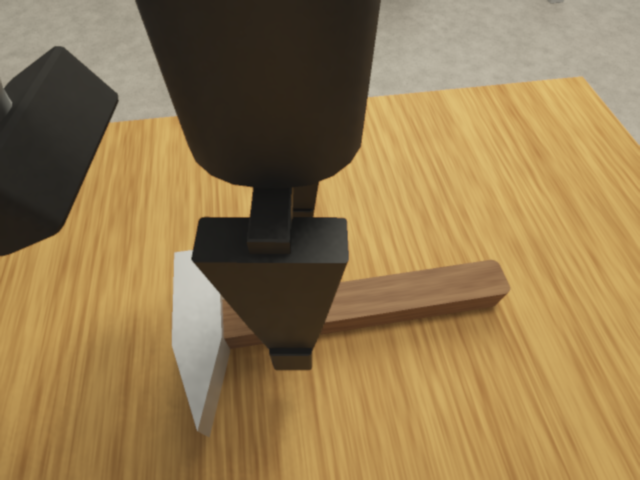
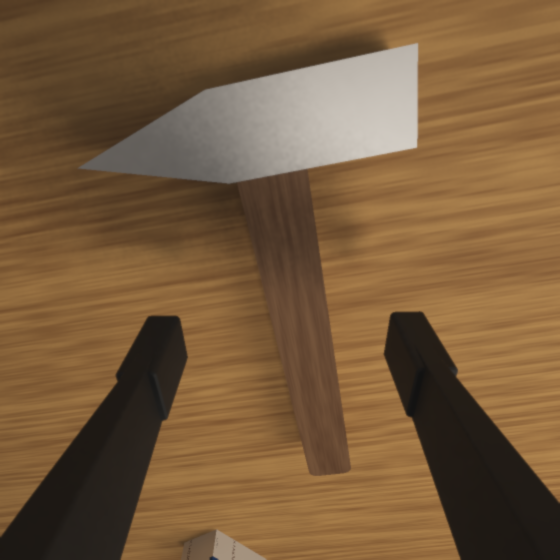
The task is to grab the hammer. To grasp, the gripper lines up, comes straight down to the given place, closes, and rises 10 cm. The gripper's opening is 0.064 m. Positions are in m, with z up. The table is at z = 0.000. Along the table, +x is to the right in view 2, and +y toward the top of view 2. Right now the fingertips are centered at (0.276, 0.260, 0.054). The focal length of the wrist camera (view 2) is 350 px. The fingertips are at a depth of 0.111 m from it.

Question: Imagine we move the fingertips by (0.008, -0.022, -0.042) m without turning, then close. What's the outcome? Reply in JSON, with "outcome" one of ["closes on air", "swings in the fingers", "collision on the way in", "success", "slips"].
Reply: {"outcome": "swings in the fingers"}
